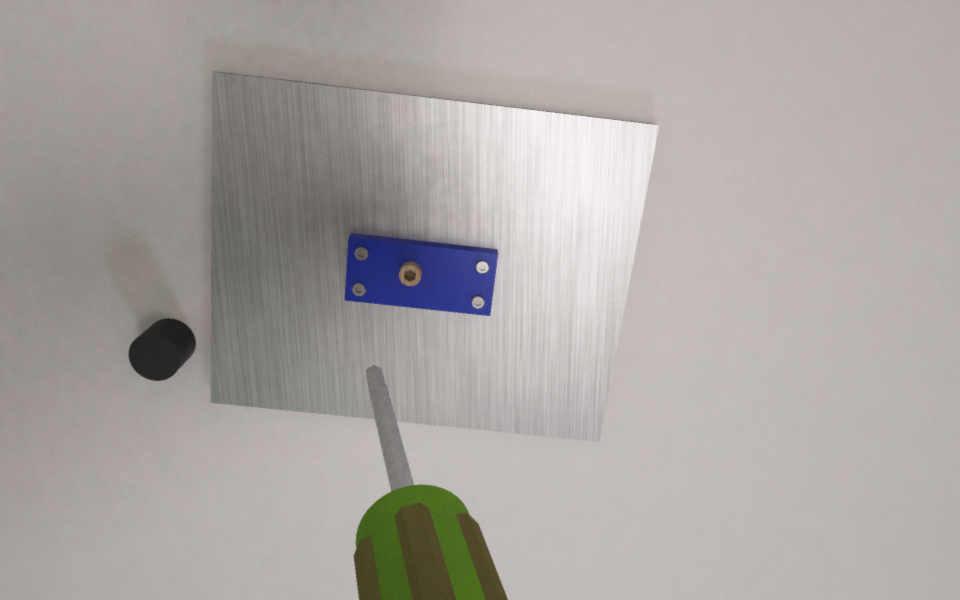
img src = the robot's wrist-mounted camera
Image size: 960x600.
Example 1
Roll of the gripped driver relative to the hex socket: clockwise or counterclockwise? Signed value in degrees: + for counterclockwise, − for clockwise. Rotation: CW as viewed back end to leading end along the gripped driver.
7
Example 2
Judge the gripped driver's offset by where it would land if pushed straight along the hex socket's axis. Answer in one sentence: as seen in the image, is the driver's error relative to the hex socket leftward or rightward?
Its error is leftward.
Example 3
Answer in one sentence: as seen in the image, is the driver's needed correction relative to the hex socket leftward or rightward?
Its needed correction is rightward.
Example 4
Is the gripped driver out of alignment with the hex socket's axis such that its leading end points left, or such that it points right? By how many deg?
left, 13 degrees
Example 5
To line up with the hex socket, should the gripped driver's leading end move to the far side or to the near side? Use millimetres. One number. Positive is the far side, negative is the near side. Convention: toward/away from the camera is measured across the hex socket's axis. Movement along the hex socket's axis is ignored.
-1
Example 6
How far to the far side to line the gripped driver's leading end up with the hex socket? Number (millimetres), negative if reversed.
-1
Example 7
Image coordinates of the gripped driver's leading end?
x=373, y=372
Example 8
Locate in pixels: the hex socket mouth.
x=410, y=275
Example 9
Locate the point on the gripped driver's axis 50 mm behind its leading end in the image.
x=399, y=474
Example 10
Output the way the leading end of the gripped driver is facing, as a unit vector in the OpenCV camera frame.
[-0.23, -0.33, 0.92]
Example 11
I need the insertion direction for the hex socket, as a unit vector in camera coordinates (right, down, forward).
[-0.01, -0.31, 0.95]
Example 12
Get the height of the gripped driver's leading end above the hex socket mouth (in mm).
90 mm
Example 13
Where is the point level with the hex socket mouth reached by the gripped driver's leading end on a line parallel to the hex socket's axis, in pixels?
x=402, y=276
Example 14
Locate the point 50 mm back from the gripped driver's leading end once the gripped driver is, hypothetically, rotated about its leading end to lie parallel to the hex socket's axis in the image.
x=343, y=472
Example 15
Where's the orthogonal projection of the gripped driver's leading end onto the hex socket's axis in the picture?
x=384, y=370
